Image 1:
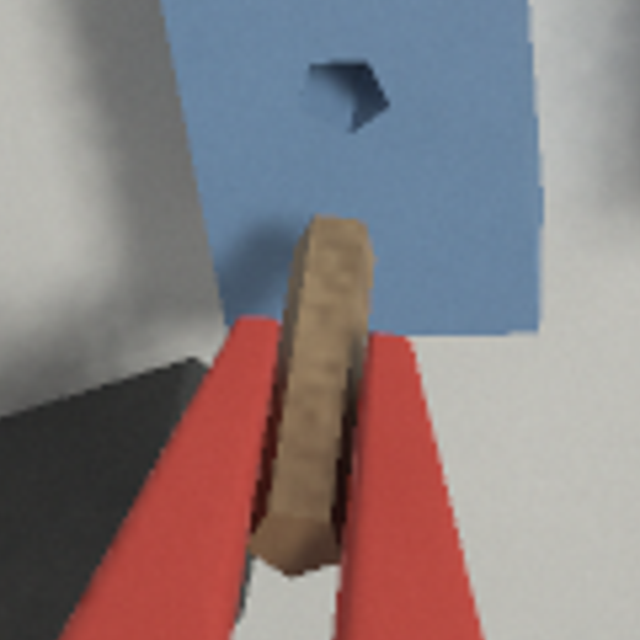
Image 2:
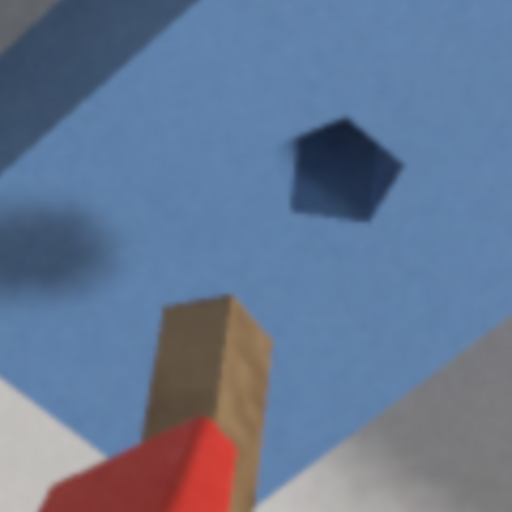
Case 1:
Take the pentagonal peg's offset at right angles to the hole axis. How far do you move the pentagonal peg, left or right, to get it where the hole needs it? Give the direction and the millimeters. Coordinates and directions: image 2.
7.1 mm right
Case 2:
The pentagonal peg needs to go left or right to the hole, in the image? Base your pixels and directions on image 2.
Right
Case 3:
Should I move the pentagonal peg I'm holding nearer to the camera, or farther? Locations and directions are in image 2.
I should move it nearer.
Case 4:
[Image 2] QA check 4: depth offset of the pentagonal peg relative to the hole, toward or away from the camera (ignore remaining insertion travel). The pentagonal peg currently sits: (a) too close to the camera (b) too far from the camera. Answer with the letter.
b
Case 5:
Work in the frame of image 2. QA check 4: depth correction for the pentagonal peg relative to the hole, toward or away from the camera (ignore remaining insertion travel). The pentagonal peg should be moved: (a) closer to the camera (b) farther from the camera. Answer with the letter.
a
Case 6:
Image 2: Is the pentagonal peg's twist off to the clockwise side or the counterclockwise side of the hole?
clockwise
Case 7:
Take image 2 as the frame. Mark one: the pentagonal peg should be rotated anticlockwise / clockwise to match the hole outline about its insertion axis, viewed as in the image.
anticlockwise
